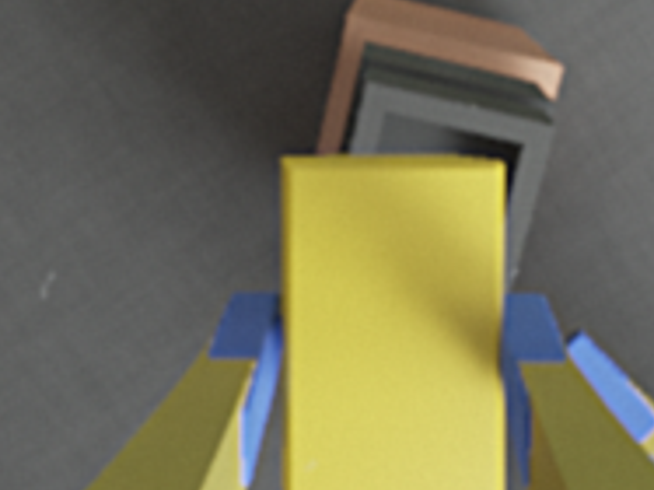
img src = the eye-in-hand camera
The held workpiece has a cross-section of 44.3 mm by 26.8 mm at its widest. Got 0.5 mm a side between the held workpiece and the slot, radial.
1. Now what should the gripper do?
Swing the held workpiece's tail end 7° left and 11° farther from the camera, pivoting on its leading end. Twist it 13° clockwise, as seen from its tail end. Move the held workpiece 10 mm right and 5 mm farther from the camera. Then slide it straight in.

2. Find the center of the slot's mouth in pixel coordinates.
(427, 236)

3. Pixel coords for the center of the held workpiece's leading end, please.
(369, 301)

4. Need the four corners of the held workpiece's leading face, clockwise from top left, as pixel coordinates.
(286, 162), (450, 161), (450, 437), (286, 443)

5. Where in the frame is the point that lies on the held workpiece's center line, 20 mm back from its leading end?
(383, 324)

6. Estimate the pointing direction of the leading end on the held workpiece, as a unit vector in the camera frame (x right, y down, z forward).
[-0.13, 0.00, 0.99]

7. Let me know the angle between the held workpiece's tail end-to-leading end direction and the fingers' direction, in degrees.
13

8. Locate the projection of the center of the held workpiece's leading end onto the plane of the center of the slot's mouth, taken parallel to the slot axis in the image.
(374, 215)
